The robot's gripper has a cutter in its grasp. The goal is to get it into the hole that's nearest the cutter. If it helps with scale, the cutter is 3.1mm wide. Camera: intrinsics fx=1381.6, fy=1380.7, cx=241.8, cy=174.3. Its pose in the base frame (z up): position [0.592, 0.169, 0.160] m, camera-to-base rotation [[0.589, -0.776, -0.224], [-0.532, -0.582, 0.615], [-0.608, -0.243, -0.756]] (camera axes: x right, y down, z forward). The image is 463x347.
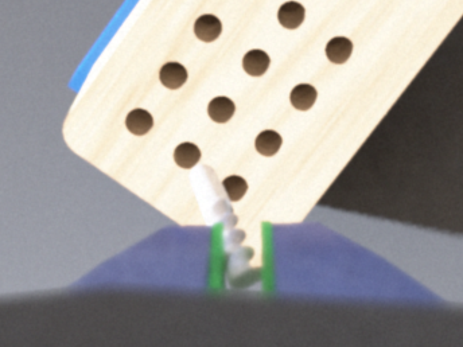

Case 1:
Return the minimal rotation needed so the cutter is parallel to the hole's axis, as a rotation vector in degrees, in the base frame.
[0, -6, -7]

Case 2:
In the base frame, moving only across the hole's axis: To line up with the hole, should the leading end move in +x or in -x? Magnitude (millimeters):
-x, 1.0 mm

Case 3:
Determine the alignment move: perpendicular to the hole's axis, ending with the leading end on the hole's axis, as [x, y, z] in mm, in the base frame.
[-1.0, 1.4, 1.5]

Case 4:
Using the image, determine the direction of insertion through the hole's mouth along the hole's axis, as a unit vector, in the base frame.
[0.00, 0.75, -0.66]

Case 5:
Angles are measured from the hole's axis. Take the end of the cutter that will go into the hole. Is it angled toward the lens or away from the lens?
Away from the lens

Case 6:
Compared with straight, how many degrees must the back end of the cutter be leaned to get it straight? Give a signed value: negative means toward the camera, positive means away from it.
+7.9°

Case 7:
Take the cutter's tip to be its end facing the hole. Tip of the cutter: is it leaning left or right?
Left.

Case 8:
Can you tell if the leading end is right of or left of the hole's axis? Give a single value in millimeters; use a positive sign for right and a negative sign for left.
2.3

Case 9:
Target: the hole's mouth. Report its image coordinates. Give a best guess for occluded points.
[187, 155]

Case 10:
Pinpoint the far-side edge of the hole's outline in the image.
[185, 169]

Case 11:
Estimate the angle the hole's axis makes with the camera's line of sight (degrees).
15.4°

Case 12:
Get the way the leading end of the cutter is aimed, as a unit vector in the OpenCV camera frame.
[-0.09, -0.15, 0.98]

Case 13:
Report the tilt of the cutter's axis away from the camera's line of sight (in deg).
9.7°

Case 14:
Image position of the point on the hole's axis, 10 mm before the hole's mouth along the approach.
[183, 177]

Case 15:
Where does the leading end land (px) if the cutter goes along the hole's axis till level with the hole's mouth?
[205, 158]
